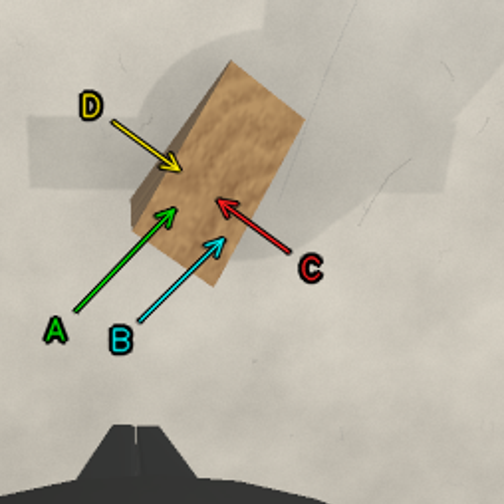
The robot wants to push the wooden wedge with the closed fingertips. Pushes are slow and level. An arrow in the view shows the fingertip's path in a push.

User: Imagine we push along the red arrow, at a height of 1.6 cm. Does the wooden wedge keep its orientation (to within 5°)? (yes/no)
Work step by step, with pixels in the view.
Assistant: The push goes from (288, 251) to (219, 200).
In the view, it goes mostly left.
The center of mass is at (204, 188).
The push's line passes through the center of mass.
Pushing left, through the center of mass, slides it with almost no turn.
Answer: yes
